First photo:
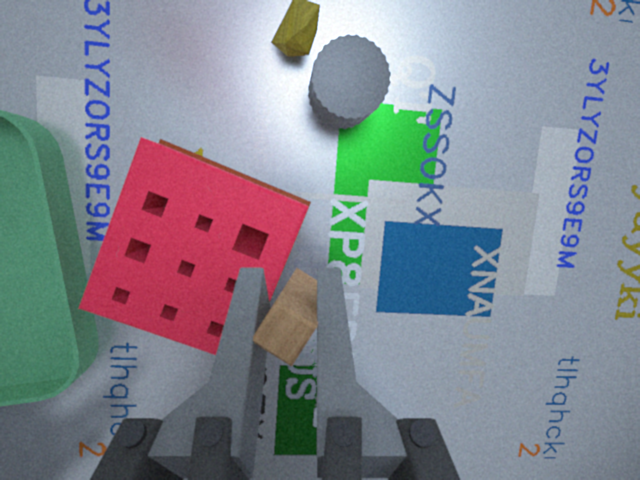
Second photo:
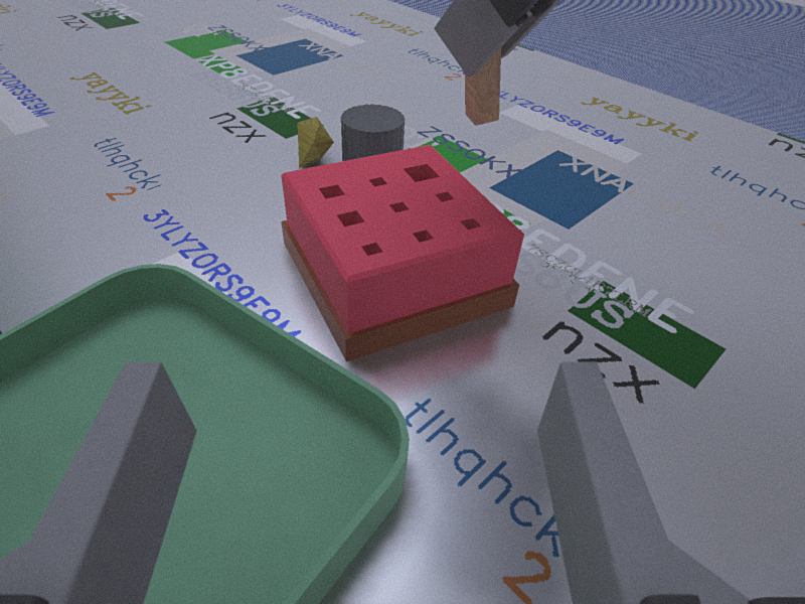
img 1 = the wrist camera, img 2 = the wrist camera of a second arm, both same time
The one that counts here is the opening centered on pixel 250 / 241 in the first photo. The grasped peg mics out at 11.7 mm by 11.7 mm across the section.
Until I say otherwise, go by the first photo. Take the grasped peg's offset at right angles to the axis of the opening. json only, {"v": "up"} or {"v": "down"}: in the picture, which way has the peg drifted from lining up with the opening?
{"v": "down"}
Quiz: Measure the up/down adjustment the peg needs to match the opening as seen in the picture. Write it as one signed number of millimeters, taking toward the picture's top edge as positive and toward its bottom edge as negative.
+15.1 mm
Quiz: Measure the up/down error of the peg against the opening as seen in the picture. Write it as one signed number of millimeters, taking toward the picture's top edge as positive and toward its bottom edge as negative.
-15.1 mm
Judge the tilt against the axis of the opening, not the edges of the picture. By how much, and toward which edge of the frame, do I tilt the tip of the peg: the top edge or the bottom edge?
5° toward the top edge
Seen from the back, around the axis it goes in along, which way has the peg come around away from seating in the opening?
Clockwise
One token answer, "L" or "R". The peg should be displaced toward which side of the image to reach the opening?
L
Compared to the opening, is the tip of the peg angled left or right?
Right.
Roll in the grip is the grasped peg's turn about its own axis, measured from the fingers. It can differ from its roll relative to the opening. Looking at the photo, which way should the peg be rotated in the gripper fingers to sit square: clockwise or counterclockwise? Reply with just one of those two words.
counterclockwise
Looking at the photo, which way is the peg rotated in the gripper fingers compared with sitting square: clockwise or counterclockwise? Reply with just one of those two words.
clockwise
